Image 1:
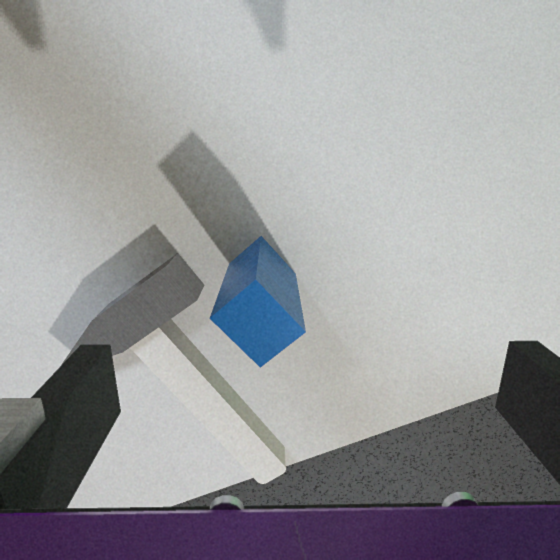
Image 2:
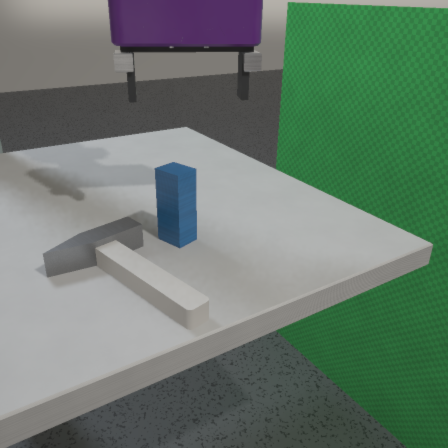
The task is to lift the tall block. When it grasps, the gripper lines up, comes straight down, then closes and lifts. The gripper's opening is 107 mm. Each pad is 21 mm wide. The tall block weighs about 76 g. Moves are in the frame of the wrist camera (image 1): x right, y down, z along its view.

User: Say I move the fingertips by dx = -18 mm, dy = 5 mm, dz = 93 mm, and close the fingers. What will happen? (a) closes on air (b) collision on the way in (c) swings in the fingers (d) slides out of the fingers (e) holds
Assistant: d
